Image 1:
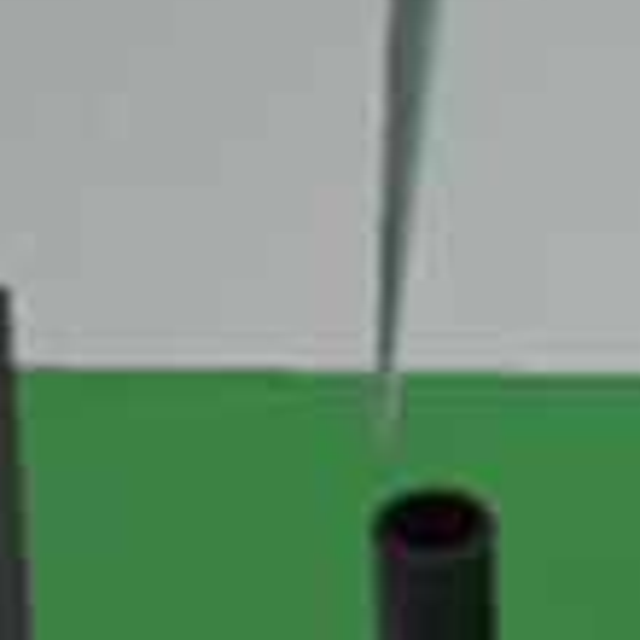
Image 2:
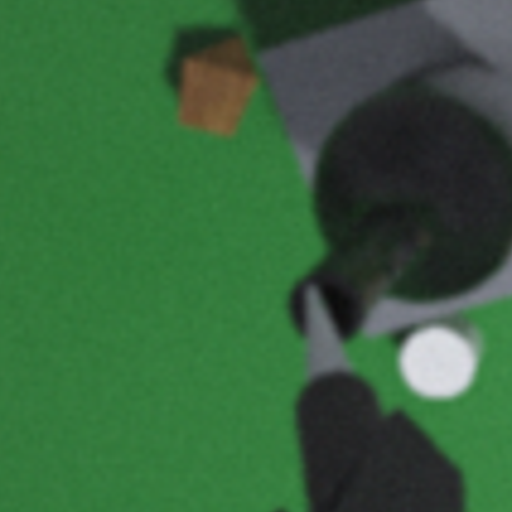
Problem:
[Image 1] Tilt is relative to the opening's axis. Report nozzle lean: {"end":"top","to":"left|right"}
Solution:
{"end":"top","to":"right"}

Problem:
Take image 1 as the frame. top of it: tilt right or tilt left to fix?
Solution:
left

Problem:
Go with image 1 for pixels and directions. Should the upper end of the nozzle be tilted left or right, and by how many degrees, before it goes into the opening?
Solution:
Left, 6 degrees

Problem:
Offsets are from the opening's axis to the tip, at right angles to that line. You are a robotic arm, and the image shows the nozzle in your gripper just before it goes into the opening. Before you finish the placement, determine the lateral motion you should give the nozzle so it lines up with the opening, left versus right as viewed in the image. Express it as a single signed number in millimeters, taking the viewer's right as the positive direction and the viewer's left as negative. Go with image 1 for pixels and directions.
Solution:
+4 mm

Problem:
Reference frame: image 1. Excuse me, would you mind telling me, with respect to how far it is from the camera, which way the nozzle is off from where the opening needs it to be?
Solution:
Too far from the camera

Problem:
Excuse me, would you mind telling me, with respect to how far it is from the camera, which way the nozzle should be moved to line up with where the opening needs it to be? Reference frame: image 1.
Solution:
Nearer the camera

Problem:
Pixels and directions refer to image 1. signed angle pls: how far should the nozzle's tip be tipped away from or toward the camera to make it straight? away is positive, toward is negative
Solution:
+15°

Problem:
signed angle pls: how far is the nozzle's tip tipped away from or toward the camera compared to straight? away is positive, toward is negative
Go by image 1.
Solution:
-15°
